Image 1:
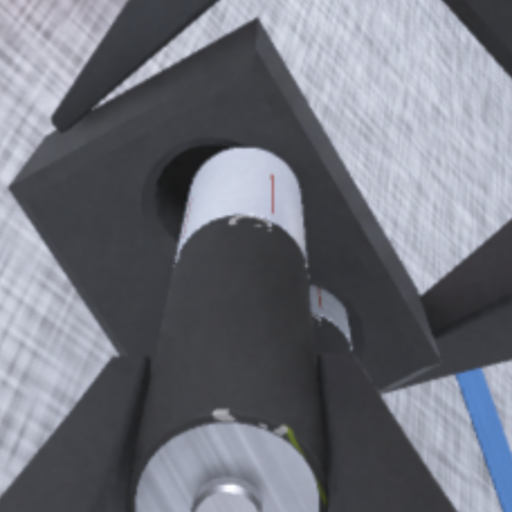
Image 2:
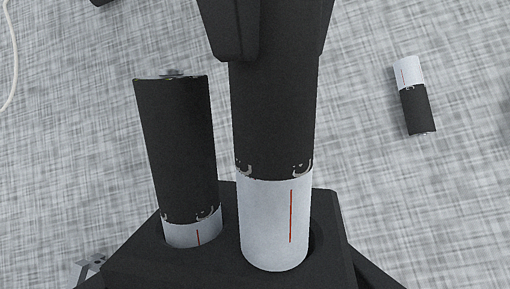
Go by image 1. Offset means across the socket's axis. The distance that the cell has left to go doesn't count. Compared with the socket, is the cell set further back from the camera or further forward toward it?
Further forward
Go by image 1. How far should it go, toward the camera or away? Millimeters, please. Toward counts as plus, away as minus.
-1 mm
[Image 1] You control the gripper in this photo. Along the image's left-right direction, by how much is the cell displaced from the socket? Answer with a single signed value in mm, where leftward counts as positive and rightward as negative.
-4 mm
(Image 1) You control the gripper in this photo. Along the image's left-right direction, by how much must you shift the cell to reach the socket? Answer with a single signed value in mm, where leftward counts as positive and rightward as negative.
+4 mm
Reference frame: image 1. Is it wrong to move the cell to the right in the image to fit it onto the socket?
Yes
